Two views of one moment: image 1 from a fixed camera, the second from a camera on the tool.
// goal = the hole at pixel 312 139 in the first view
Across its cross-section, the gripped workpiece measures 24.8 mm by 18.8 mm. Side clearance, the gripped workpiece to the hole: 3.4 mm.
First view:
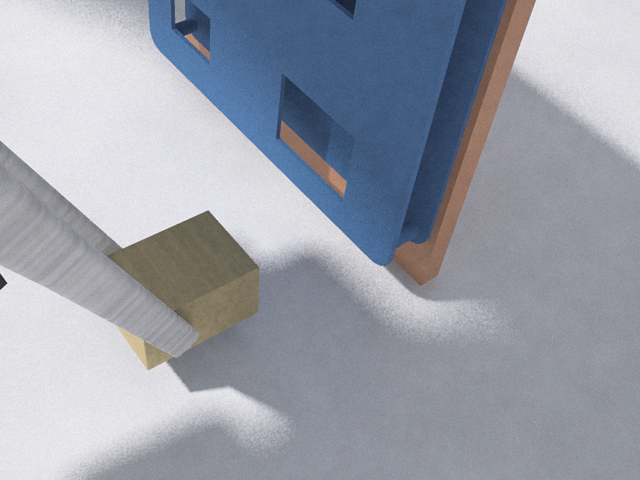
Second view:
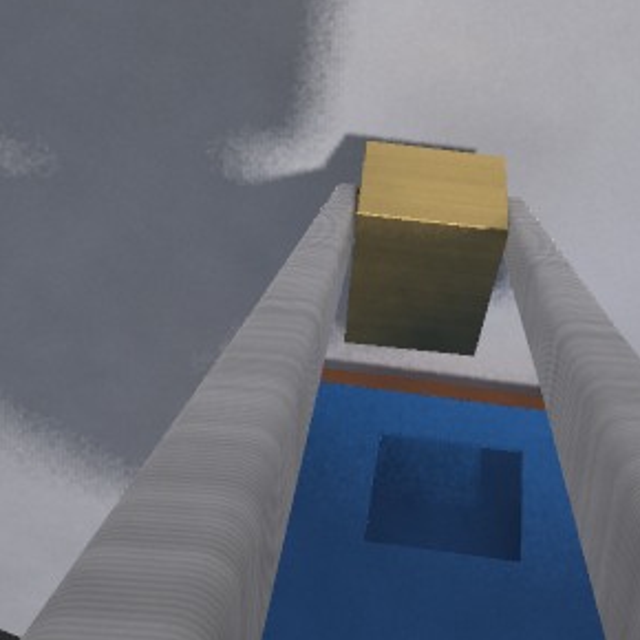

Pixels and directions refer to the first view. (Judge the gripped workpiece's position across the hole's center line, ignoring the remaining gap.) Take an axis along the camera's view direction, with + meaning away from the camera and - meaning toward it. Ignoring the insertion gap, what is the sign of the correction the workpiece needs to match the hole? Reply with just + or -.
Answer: -

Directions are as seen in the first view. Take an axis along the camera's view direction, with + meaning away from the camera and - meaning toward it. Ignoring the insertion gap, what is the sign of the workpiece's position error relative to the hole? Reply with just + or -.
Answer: +

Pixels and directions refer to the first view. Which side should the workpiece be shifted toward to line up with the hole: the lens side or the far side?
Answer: the lens side

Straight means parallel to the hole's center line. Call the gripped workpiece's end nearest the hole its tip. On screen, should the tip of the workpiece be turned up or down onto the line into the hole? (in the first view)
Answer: up

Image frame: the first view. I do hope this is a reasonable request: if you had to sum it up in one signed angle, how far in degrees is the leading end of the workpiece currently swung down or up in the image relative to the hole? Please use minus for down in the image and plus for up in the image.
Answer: -2°

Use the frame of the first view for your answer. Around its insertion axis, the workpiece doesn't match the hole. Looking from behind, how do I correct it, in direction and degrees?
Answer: Clockwise by 4°

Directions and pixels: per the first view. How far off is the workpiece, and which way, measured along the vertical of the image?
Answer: 20.1 mm toward the bottom

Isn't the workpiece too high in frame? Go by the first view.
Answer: No
